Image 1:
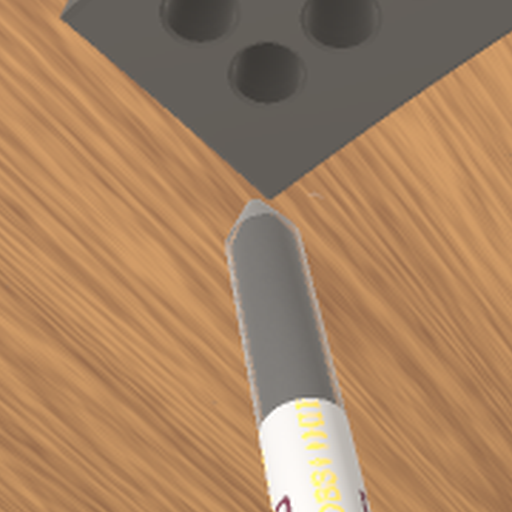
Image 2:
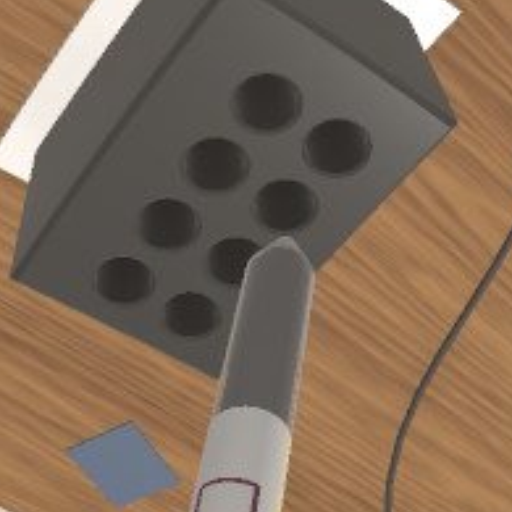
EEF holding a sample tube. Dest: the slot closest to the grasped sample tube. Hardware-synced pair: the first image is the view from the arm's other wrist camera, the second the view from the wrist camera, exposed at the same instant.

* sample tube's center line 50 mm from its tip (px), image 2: (250, 432)
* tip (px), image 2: (286, 243)

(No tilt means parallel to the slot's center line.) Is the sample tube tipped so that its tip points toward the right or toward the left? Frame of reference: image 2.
Its tip points toward the right.

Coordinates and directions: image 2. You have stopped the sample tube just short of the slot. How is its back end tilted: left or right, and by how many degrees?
Left, 10°
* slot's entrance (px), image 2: (266, 104)

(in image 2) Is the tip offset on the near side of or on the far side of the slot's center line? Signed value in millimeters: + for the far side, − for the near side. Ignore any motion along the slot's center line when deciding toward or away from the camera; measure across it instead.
2

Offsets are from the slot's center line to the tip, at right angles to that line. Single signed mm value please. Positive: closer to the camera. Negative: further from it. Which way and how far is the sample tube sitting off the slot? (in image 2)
-2
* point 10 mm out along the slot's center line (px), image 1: (264, 98)
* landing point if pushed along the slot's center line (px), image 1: (269, 65)
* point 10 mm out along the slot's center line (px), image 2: (269, 124)
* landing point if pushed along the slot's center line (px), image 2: (266, 113)
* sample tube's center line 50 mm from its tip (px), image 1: (302, 425)
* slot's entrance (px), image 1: (267, 75)

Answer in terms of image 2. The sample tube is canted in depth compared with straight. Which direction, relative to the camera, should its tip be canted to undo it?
Toward the camera

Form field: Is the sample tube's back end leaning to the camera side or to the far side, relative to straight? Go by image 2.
The back end leans 2° to the camera side.
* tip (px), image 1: (255, 206)
